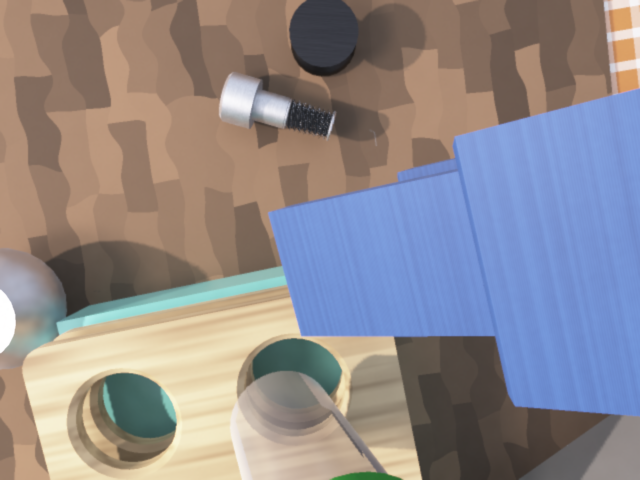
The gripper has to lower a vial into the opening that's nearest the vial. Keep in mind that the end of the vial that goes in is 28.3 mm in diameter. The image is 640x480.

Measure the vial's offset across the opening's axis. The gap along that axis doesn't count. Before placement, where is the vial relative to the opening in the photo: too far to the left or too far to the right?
It's too far to the left.
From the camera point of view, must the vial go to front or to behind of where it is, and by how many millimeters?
To front, 3.2 mm
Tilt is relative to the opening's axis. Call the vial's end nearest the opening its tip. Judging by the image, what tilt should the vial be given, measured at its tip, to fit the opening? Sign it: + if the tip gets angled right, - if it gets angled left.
15°
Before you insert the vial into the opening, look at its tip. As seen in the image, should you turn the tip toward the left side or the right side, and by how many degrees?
The right side, 15 degrees
